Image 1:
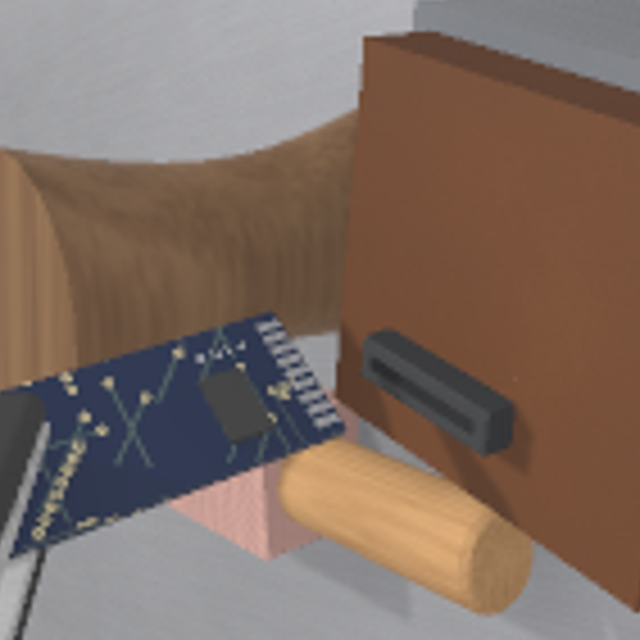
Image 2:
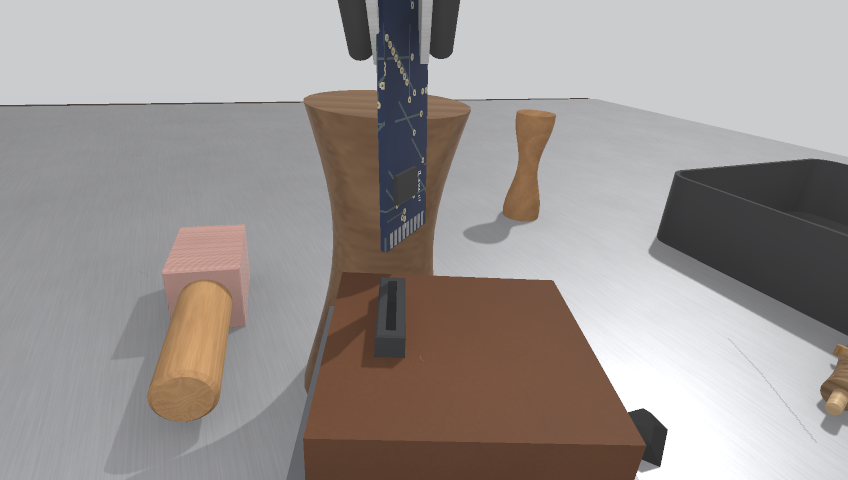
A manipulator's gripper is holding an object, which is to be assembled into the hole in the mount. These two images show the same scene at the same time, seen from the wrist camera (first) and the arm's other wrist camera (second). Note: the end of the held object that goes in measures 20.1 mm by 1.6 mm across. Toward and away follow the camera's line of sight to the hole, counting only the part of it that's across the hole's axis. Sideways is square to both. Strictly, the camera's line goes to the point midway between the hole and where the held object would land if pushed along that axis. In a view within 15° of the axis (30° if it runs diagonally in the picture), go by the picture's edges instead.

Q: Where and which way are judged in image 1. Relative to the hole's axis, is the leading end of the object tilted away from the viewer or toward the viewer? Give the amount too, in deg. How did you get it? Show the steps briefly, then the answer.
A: If it were straight, the object would be seen about 55° from end-on
It's seen about 59° from end-on
Its rear end leans 59 - 55 = 4° away from the viewer, so its leading end points toward the viewer
Final answer: Toward, 4 degrees
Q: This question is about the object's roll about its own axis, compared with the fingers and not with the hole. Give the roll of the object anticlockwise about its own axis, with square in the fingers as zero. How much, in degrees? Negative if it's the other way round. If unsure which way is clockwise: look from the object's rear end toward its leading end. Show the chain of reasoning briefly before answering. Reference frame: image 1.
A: Across its leading end, its midline runs from (271, 314) to (346, 431)
Square in the fingers, that would run from (266, 340) to (352, 404)
So it's rolled about 27° clockwise
Final answer: -27
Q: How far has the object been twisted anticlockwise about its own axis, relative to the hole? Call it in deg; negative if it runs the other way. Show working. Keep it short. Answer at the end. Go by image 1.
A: Across its leading end, its midline runs from (271, 314) to (346, 431)
Matched to the hole, that would run from (266, 339) to (352, 404)
So it's rolled about 27° clockwise
Final answer: -27
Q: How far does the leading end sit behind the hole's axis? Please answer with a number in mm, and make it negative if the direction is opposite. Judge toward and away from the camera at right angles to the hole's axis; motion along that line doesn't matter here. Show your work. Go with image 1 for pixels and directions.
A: Image 1: leading end at (307, 370), hole at (419, 393)
Image 2: leading end at (404, 236), hole at (391, 303)
Let g be the gap along the axis, d the offset away from image 1's camera, and s the offset downward in image 1
s ≈ -7.5 mm
In image 1 it looks 13.5 mm out along the axis: 0.77 g + 0.63 d + 0.02 s = 13.5
In image 2 it looks 2.4 mm across the axis (right is positive): -0.59 d - 0.81 s = 2.4
Solving: g = 12.6 mm, d = 6.2 mm
Final answer: 6.2
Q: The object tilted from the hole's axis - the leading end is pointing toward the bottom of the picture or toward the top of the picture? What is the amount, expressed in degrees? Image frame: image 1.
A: Up, 1 degree
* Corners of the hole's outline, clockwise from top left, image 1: (371, 355), (474, 421), (472, 436), (369, 368)
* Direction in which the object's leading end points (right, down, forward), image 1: [0.82, -0.11, 0.56]
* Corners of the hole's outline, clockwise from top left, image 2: (388, 280), (396, 281), (395, 330), (385, 330)
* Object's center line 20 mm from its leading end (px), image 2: (404, 152)
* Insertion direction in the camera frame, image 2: [-0.06, 0.91, 0.42]
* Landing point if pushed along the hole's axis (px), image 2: (402, 283)
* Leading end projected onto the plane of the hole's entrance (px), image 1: (375, 349)
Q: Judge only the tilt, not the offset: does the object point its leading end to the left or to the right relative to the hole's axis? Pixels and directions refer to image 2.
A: Right
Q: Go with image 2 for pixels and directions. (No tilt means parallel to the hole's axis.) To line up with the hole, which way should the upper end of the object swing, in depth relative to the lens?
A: Toward the lens
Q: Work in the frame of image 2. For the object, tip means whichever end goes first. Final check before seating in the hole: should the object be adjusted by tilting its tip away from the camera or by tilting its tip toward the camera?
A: It should be adjusted by tilting its tip 2° away from the camera.
